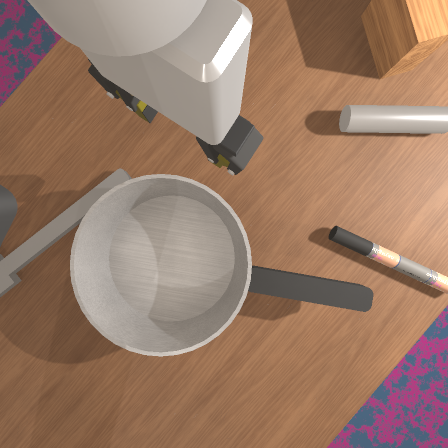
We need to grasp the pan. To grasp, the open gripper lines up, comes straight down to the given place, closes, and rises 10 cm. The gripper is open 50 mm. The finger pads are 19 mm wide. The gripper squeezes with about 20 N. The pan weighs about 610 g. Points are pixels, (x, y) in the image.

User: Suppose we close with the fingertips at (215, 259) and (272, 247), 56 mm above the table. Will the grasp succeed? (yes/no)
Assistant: no
